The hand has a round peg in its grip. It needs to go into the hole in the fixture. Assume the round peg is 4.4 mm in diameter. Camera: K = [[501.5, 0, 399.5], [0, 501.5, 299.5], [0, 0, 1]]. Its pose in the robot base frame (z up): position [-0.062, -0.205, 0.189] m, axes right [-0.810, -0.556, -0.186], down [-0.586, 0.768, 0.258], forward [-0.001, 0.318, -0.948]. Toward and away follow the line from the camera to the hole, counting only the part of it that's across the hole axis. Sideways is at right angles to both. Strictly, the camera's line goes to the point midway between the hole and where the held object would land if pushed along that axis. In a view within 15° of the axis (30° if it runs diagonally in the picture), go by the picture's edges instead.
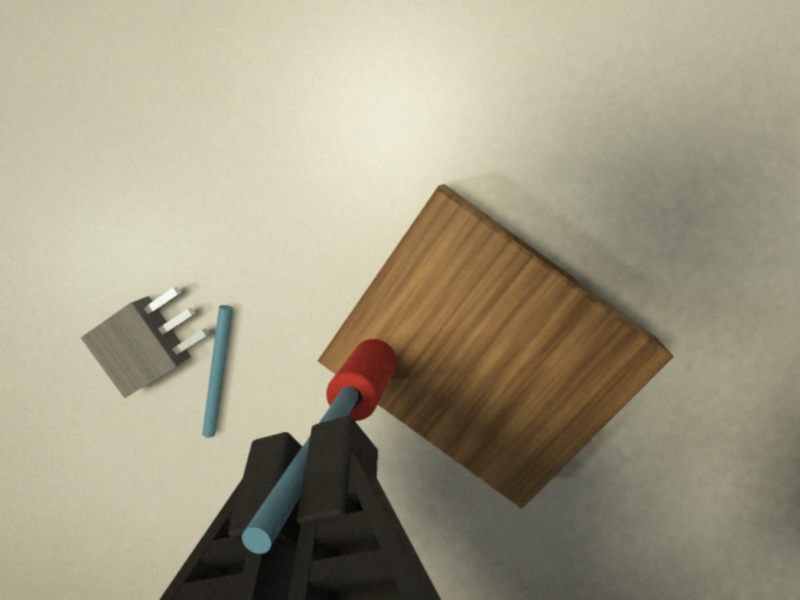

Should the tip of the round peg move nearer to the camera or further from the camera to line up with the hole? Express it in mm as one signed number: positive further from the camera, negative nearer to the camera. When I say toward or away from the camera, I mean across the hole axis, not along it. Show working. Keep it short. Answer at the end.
Tip at [349, 394], hole at [351, 397]
Gap along the axis ≈ 0.2 mm
Pushed straight in, it lands at [349, 394]
Its miss has a component of 2.1 px nearer to the camera
Scale that way ≈ 3.73 px/mm
Offset = 2.1 / 3.73 = 0.6 mm
So: 0.6
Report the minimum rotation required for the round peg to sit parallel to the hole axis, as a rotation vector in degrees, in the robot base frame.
[0, 0, 0]
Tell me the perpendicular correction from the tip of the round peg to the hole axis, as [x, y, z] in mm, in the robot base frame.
[-0.8, 0.5, 0.0]
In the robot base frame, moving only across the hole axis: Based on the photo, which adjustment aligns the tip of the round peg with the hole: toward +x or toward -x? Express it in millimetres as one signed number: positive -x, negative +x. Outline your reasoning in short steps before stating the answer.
Move to the right ≈ 0.7 mm, along [-1.00, -0.06, 0.00]
Move further from the camera ≈ 0.6 mm, along [-0.06, 1.00, 0.00]
x: 0.7 × -1.0 + 0.6 × -0.06 = -0.7 mm
So: 0.7
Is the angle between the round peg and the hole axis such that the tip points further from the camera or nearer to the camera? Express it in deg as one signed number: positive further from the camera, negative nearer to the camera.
0
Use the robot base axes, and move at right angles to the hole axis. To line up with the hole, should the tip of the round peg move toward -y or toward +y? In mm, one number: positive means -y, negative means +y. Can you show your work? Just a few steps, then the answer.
Move to the right ≈ 0.7 mm, along [-1.00, -0.06, 0.00]
Move further from the camera ≈ 0.6 mm, along [-0.06, 1.00, 0.00]
y: 0.7 × -0.06 + 0.6 × 1.0 = 0.6 mm
So: -0.6
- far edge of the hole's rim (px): [346, 405]
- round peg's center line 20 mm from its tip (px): [321, 438]
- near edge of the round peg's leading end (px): [354, 387]
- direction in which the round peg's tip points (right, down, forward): [0.18, -0.26, 0.95]
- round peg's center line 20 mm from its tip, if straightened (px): [321, 438]
